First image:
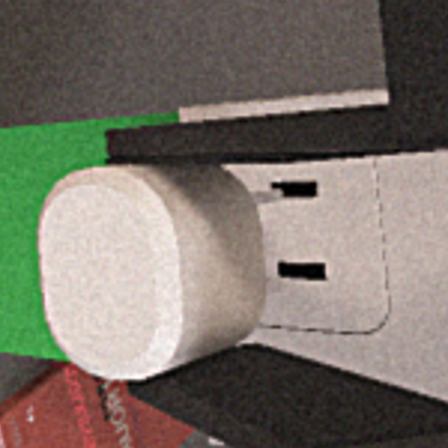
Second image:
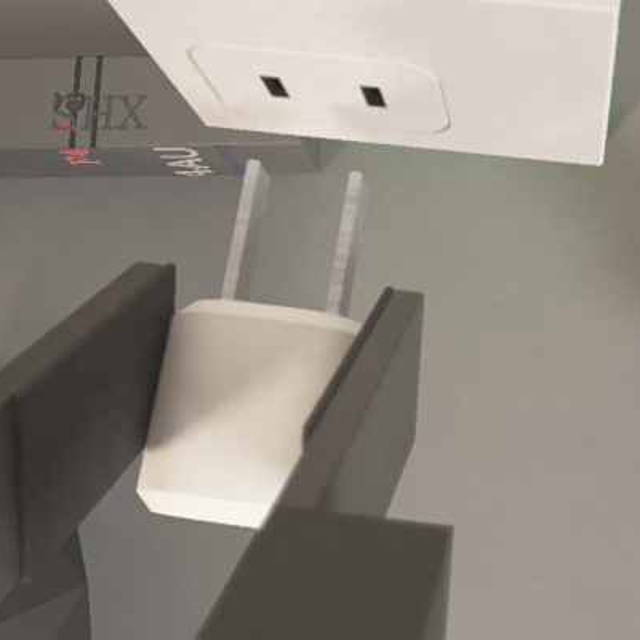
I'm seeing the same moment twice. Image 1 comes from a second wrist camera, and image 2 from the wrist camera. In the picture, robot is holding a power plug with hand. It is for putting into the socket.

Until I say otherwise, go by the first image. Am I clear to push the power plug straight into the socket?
Yes. It's lined up and straight, so slide it straight in.
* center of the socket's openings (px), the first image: (297, 230)
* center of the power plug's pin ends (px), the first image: (265, 238)
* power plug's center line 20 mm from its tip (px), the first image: (196, 253)
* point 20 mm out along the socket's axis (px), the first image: (232, 245)
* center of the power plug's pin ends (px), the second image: (310, 173)
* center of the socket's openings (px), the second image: (324, 92)
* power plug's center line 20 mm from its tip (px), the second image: (281, 328)
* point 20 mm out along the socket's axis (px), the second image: (299, 243)
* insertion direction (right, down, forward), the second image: [0.12, -0.96, 0.24]
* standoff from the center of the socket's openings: 11.0 mm
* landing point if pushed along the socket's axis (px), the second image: (323, 90)
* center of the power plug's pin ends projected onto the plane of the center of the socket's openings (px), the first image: (300, 230)
